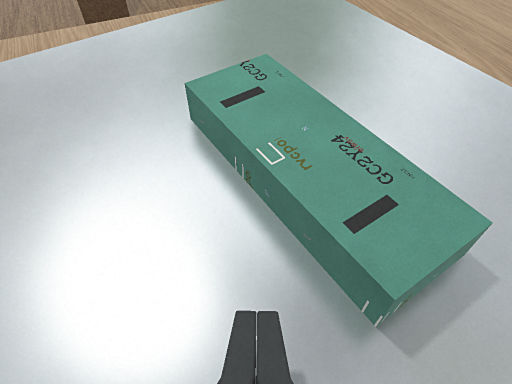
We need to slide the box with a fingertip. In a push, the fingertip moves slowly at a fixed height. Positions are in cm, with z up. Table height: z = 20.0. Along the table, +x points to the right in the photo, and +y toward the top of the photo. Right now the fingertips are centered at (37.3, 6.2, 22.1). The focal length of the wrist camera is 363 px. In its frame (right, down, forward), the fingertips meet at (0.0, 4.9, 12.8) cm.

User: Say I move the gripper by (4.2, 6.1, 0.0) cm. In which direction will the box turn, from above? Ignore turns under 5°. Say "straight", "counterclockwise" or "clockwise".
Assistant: counterclockwise

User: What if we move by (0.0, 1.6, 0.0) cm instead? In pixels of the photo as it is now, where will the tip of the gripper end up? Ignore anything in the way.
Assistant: (256, 287)

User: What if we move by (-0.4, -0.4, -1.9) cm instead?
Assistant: (245, 356)

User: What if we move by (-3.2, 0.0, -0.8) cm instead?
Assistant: (170, 338)

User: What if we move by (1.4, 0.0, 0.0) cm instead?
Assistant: (295, 330)

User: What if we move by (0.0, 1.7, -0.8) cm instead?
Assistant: (256, 294)

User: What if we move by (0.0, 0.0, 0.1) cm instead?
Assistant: (256, 329)
